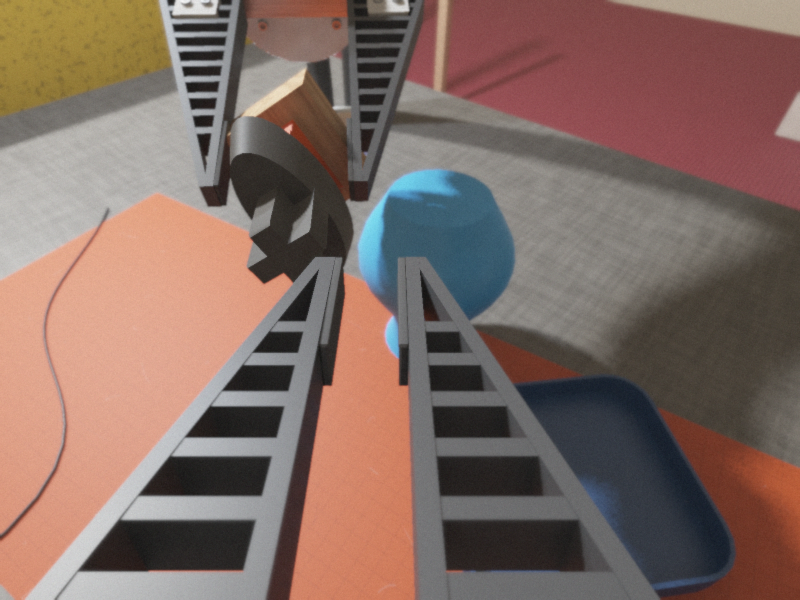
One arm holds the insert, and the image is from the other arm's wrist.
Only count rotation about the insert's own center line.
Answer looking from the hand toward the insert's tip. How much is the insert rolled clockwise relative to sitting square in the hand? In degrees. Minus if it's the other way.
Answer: 31

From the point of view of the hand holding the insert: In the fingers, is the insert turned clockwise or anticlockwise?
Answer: Clockwise

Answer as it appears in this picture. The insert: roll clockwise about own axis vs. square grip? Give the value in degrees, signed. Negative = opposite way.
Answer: -31

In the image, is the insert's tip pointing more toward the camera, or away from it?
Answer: Toward
